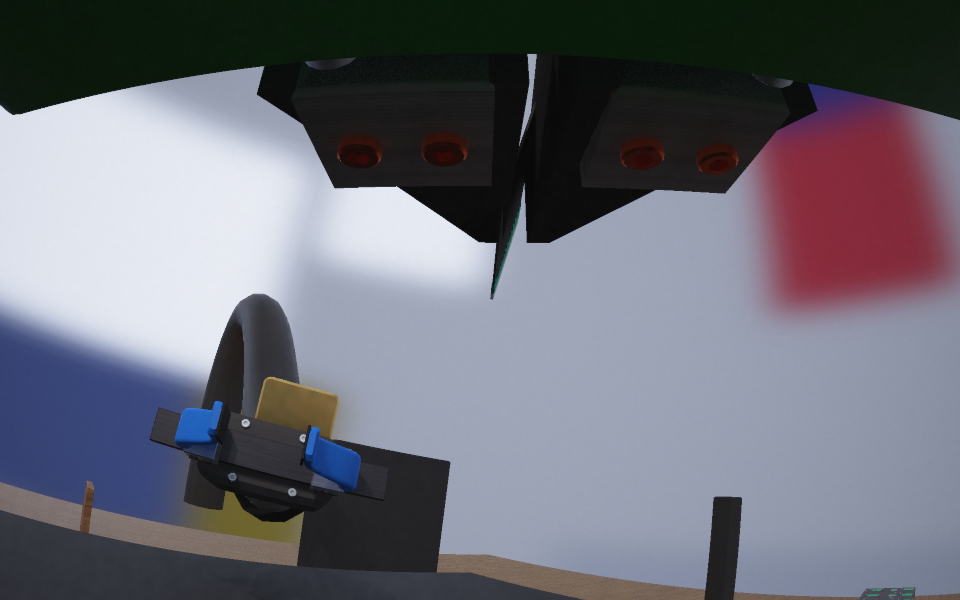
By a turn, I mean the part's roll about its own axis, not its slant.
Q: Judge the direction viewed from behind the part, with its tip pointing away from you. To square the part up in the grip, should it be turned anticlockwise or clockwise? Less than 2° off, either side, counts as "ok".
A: Anticlockwise

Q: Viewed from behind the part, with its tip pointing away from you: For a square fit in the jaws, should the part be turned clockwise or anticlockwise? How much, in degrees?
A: Anticlockwise, 18°

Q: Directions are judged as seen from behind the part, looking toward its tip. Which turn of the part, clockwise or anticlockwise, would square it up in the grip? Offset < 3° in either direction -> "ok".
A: Anticlockwise

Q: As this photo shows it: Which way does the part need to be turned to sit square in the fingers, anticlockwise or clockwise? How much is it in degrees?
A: Anticlockwise, 18°
